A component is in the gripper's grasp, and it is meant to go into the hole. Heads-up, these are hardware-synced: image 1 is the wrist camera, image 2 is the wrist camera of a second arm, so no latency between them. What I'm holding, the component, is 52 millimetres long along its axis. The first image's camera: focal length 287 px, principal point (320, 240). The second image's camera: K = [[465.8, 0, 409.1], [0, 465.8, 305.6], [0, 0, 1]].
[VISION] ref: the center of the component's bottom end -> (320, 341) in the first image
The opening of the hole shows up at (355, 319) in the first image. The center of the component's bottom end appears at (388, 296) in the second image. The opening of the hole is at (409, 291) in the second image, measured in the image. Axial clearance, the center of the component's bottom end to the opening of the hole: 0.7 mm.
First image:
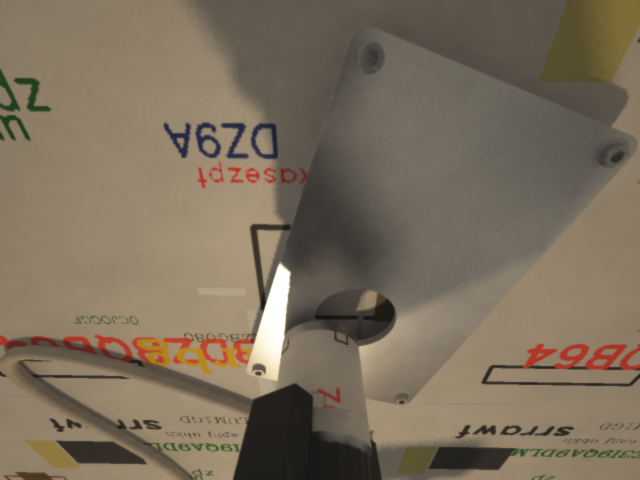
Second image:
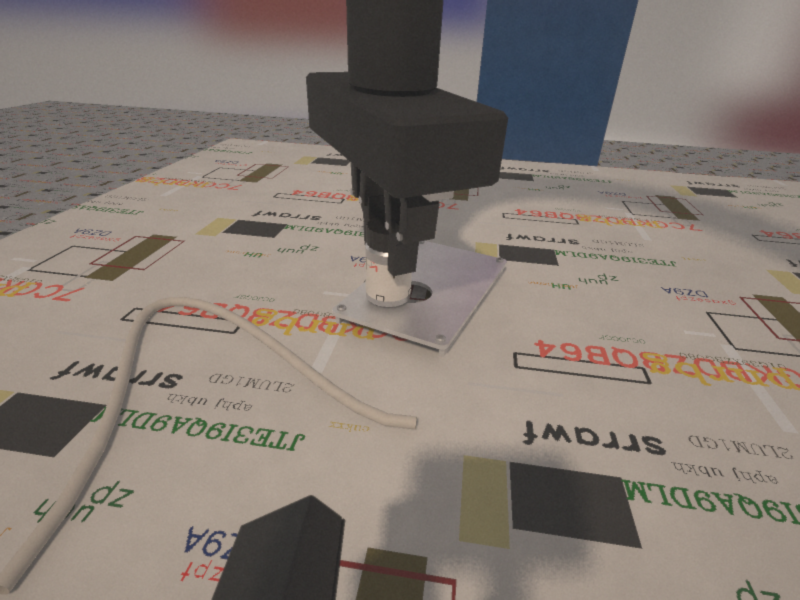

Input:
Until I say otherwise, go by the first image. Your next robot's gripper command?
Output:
Tilt the component's tail end 2 degrees toward the viewer, pivoting on its leading end. Shift the component 14 mm to the right and 11 mm toward the viewer. Then slide it straight in.

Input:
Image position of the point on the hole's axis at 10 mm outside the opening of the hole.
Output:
(357, 341)

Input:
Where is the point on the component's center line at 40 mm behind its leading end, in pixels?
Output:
(320, 460)

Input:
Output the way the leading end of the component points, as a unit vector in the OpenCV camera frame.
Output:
[0.00, -0.56, 0.83]

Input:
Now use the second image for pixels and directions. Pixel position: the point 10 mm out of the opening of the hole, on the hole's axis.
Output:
(410, 278)

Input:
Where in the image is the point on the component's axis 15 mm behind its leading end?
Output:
(388, 277)

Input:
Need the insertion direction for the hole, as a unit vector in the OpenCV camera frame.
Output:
[-0.04, 0.85, 0.52]

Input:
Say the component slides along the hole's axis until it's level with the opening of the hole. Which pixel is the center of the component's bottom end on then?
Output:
(388, 297)

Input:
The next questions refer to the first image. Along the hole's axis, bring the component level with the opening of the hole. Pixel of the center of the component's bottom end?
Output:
(320, 340)

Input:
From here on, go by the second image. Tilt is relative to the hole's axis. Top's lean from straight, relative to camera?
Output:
2° toward the camera.

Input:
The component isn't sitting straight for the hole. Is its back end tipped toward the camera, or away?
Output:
Toward
